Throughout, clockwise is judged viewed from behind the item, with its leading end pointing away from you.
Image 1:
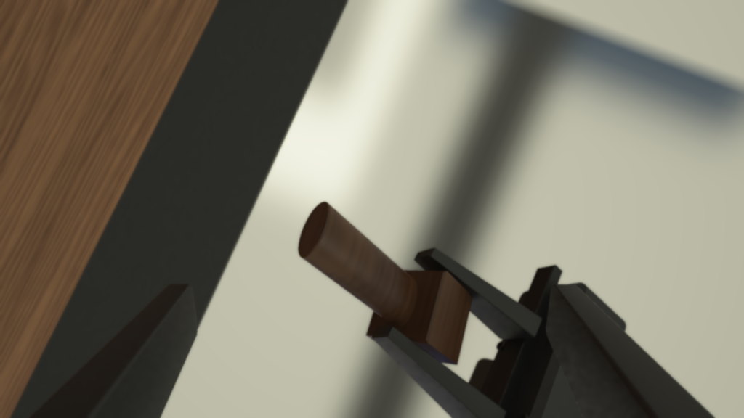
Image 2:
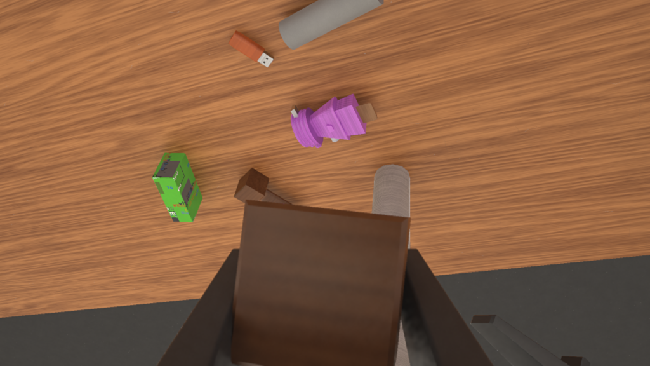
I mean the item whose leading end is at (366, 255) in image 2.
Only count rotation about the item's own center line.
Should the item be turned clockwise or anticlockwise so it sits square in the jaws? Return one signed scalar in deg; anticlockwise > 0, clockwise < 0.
6.4
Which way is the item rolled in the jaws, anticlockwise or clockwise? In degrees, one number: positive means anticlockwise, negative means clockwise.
-6.4
